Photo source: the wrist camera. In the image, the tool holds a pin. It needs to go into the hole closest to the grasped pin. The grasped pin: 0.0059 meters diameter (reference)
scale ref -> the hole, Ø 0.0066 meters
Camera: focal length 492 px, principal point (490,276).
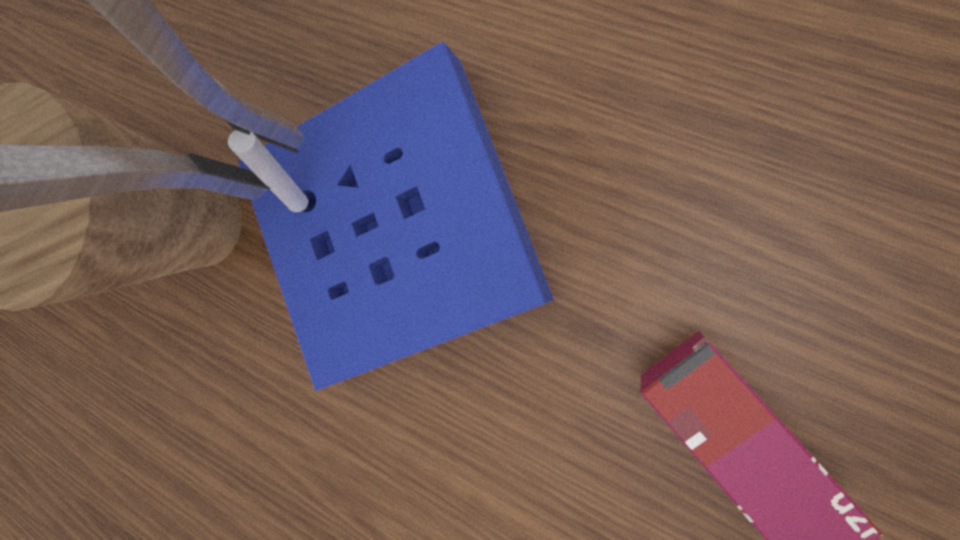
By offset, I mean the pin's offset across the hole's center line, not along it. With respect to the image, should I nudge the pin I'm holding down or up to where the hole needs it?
up

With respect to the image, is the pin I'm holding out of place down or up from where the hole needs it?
down

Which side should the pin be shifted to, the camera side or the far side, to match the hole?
The camera side, 2.0 mm.

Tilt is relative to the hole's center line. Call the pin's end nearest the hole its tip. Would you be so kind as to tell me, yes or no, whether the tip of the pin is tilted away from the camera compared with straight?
Yes

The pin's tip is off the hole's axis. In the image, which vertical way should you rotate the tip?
Up
